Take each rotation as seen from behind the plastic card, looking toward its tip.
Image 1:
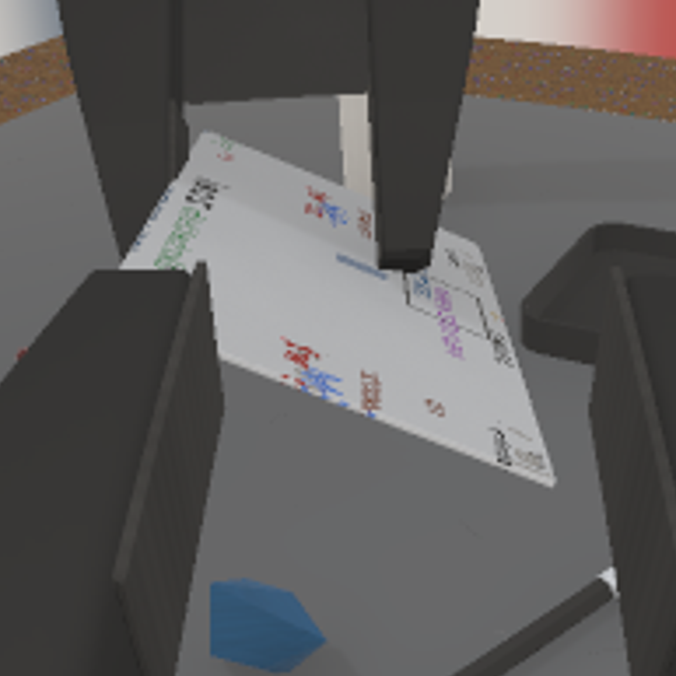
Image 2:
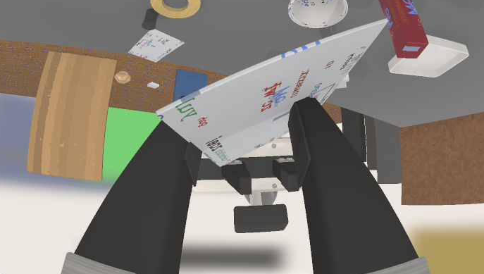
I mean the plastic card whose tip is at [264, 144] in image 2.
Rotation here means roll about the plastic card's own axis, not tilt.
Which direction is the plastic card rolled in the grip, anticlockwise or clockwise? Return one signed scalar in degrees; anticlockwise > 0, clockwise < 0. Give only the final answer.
27.5
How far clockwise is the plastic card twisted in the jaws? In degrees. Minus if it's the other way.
-27.5
